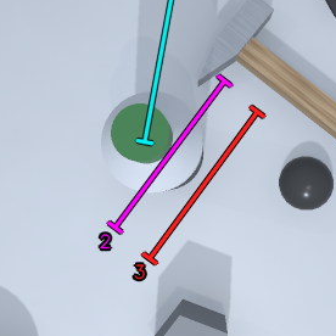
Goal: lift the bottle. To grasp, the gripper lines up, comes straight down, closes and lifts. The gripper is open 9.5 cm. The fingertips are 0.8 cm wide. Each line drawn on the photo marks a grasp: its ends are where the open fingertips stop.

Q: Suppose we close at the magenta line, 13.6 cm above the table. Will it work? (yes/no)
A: no
